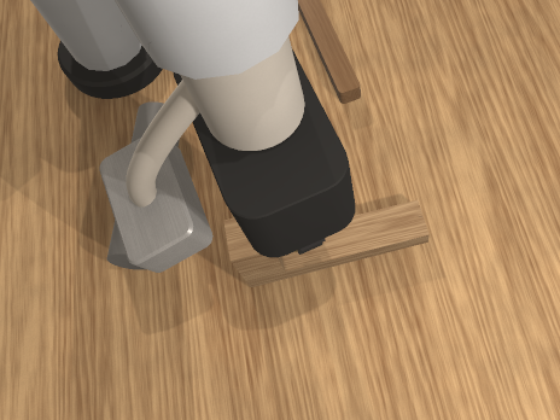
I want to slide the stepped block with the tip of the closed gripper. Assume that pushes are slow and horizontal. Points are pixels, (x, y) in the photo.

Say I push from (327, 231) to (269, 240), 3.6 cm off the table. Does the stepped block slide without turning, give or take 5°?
Yes.
